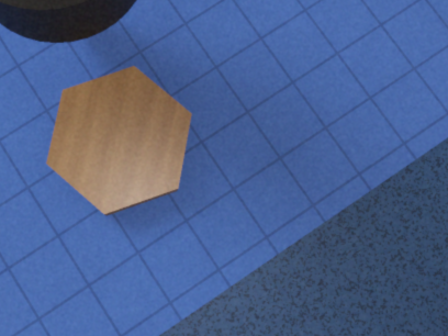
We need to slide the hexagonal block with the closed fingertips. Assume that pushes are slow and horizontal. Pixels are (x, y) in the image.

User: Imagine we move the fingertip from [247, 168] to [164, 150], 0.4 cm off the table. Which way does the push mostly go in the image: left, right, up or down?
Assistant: left

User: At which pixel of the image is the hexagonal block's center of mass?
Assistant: [120, 141]

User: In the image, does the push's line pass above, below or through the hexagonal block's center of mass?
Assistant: Through it

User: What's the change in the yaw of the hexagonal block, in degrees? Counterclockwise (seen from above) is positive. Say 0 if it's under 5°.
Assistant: 0
